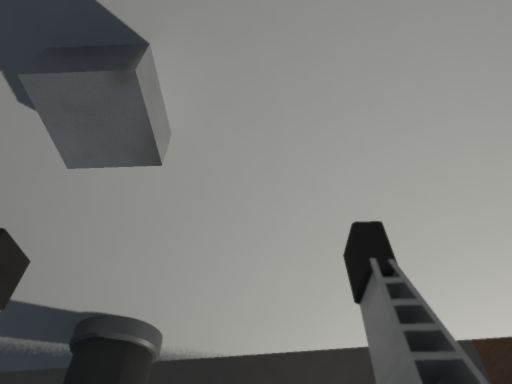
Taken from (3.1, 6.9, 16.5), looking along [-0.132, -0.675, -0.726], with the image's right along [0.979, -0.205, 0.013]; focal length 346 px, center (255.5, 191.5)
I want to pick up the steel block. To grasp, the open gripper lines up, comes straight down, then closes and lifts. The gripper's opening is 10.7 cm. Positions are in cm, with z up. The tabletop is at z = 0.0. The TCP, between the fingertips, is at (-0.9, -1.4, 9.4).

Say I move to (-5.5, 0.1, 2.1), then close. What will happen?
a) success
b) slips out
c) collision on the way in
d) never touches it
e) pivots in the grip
a

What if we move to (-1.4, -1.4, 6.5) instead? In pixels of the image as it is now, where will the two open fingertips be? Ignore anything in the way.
(43, 188) and (318, 183)
